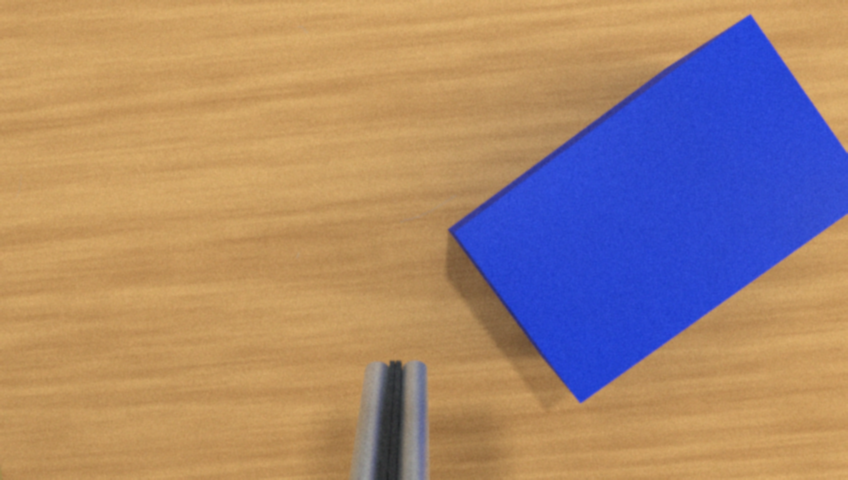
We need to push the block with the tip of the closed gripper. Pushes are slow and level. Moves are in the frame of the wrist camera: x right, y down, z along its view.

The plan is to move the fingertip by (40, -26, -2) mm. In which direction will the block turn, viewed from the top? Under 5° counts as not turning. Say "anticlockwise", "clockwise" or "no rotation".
no rotation

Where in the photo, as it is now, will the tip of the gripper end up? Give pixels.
(539, 288)

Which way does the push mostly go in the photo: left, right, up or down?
right

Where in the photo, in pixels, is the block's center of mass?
(629, 214)

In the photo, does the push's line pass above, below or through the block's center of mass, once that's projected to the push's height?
Through it

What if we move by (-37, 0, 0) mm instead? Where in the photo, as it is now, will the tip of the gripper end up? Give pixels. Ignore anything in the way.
(269, 380)

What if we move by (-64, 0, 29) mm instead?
(220, 353)

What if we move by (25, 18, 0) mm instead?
(485, 442)
